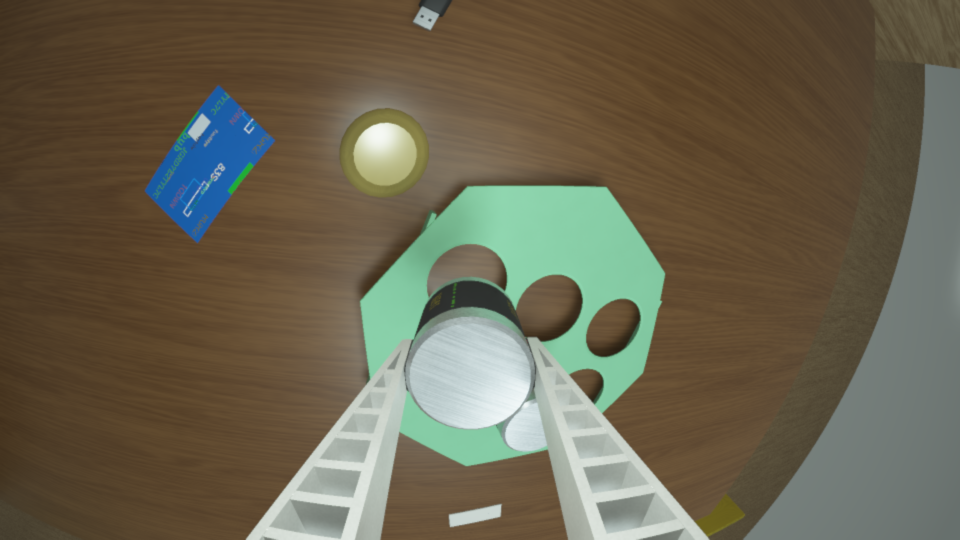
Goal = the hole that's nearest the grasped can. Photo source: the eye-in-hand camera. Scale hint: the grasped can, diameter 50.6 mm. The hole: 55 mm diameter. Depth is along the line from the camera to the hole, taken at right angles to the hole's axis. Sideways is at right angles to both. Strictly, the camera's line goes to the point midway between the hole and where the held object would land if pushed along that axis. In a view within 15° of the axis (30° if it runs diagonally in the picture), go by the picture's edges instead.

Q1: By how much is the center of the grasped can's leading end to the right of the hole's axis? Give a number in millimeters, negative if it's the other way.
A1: -11
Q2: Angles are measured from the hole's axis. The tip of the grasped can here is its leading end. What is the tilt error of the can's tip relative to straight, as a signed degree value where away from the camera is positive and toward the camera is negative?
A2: +13°
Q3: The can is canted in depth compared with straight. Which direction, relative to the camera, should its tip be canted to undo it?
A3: Toward the camera
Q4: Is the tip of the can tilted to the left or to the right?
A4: The tip is tilted to the right.
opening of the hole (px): (468, 284)
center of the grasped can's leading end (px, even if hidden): (469, 321)
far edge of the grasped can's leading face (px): (488, 356)
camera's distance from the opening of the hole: 25.6 cm
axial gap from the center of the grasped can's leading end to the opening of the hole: 50 mm
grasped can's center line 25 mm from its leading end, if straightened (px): (481, 345)
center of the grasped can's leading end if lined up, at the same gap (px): (490, 318)
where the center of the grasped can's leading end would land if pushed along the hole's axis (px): (450, 286)
